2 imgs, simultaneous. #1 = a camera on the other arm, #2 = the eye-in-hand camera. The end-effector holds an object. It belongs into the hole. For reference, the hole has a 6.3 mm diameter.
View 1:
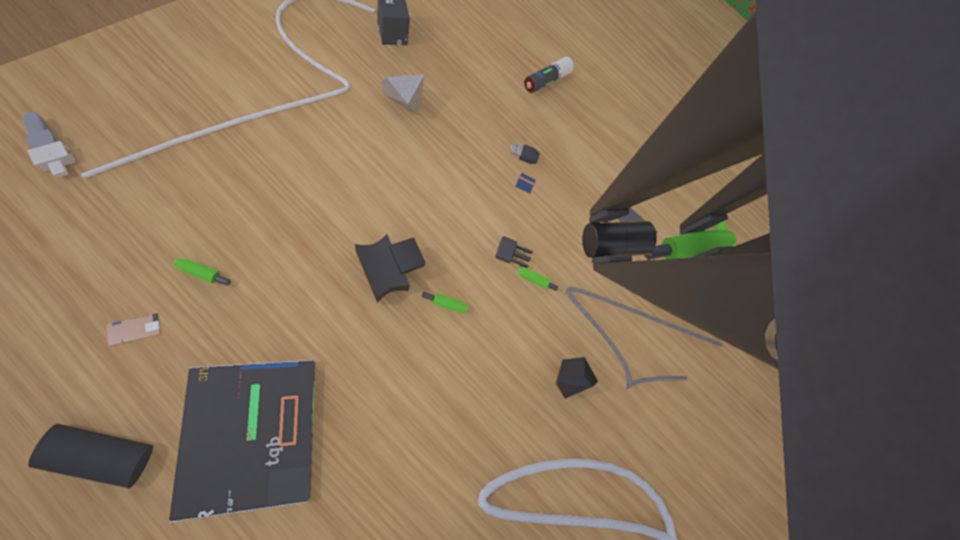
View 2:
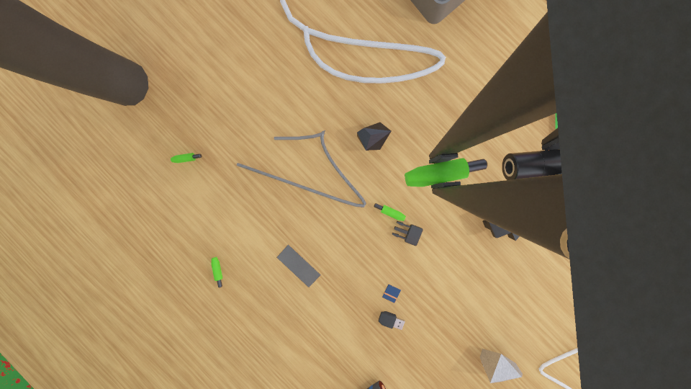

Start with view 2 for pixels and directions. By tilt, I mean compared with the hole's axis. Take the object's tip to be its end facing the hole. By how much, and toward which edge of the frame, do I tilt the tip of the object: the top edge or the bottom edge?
7° toward the bottom edge
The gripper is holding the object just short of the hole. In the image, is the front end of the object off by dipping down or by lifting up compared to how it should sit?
up
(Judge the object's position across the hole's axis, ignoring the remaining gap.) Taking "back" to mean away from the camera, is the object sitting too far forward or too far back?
too far back
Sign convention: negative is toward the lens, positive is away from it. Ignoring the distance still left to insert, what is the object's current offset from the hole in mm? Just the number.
11
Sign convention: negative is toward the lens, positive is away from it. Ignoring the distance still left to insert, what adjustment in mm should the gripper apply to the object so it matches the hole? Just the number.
-11
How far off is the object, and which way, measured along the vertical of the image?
3 mm toward the top
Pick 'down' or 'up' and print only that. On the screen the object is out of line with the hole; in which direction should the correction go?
down
